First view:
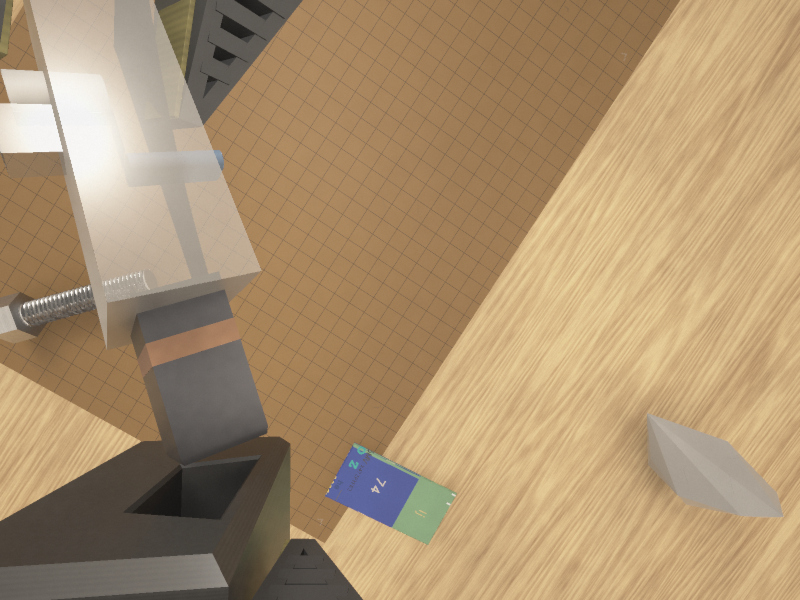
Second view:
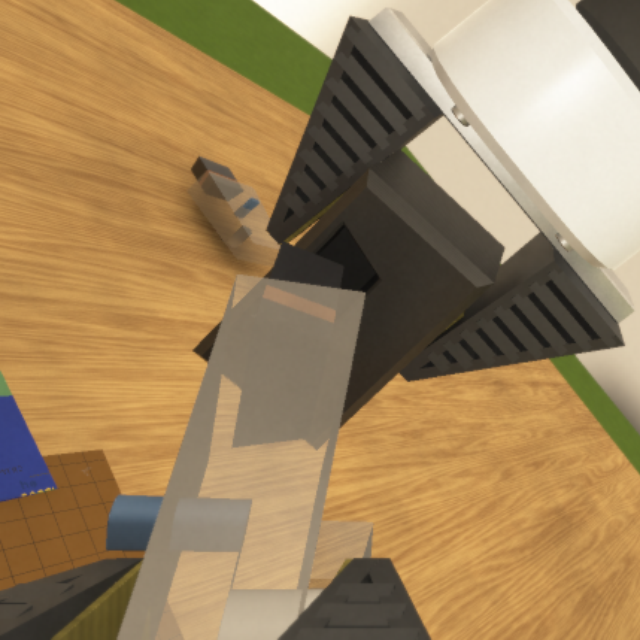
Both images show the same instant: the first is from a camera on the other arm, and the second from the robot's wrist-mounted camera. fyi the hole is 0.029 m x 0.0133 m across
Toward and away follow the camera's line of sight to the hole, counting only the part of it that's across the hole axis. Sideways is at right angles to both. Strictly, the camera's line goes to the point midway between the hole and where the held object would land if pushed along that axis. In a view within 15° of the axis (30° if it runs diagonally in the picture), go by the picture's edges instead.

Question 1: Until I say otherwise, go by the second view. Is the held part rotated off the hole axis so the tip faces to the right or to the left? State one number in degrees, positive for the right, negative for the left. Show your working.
Tip at (304, 298)
50 mm back along its center line: (247, 522)
If it were straight, that would be at (148, 458)
The difference has a component of 118.5 px to the right
At about 7.53 px/mm, that's 118.5 / 7.53 = 15.7 mm
Its tail end leans asin(15.7 / 50) = 18° that way, so its tip points to the left
=> -18
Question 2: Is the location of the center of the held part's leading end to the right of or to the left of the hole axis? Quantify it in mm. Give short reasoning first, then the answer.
Tip at (304, 298), hole at (321, 291)
Gap along the axis ≈ 5.9 mm
Pushed straight in, it lands at (315, 287)
Its miss has a component of 7.6 px to the left
Scale that way ≈ 4.76 px/mm
Offset = 7.6 / 4.76 = 1.6 mm
=> 1.6 mm left
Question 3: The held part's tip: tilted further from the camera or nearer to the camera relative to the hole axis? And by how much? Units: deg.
2° nearer
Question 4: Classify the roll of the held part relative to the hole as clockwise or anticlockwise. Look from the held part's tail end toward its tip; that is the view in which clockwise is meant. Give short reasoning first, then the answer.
Across its tip, its midline runs from (274, 294) to (333, 302)
Matched to the hole, that would run from (279, 284) to (328, 312)
So it's rolled about 28° anticlockwise
=> anticlockwise
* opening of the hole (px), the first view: (201, 482)
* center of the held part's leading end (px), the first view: (212, 445)
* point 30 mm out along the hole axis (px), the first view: (205, 304)
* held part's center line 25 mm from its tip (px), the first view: (169, 306)
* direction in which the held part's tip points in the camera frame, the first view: [0.32, 0.94, -0.07]
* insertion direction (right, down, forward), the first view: [0.01, 1.00, -0.08]
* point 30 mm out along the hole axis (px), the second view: (254, 363)
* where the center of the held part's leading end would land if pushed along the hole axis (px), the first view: (211, 481)
